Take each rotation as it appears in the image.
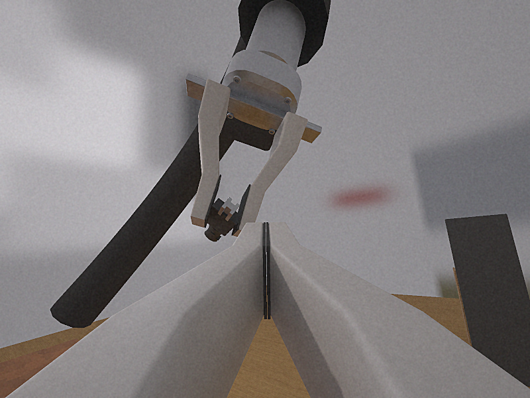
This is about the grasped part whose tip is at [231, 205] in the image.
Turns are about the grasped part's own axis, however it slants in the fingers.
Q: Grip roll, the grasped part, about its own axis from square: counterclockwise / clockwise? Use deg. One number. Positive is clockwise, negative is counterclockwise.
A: 21
